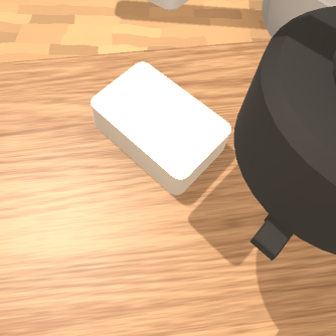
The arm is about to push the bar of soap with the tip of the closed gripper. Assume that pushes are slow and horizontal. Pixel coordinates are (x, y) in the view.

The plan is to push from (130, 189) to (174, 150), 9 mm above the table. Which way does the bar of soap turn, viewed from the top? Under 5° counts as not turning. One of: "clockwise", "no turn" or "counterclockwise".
counterclockwise
